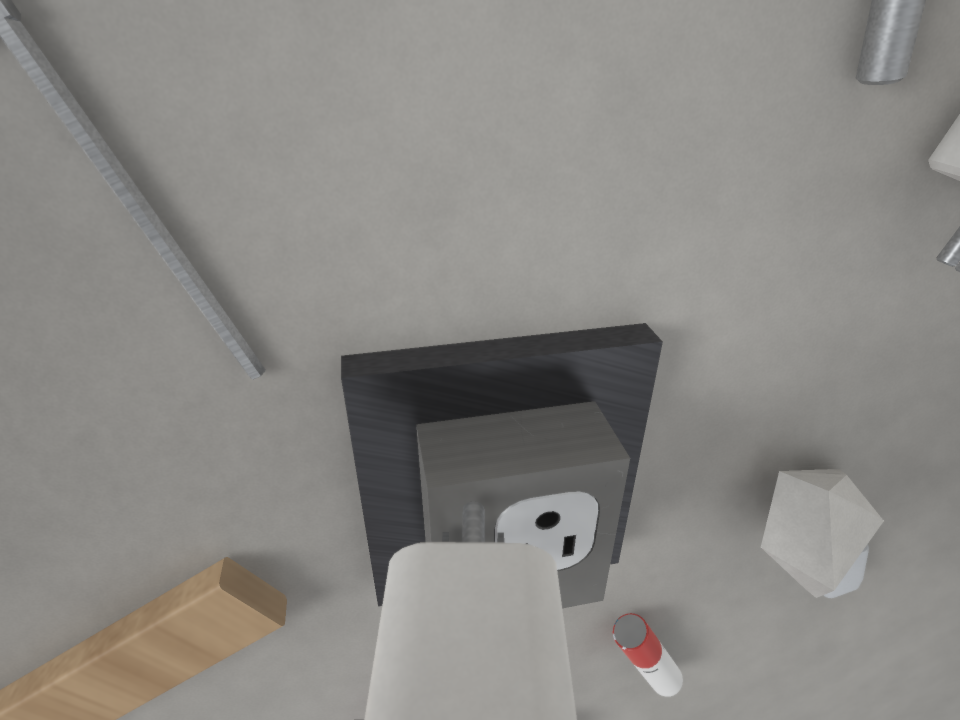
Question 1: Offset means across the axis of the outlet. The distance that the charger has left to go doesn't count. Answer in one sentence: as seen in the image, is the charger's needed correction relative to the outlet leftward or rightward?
Its needed correction is rightward.

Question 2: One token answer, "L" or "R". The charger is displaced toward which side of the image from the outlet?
L

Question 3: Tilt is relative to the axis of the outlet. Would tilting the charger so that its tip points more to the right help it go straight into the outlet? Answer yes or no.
no

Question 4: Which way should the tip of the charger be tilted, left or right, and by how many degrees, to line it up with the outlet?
Left, 11.3 degrees

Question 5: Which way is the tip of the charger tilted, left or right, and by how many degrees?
Right, 11.3 degrees

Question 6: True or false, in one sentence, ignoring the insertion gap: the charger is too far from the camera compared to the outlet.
False, it is not too far from the camera.

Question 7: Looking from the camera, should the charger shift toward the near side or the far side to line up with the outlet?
Far side

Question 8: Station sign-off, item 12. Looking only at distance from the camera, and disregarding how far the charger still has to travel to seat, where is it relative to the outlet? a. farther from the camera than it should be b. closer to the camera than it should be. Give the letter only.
b
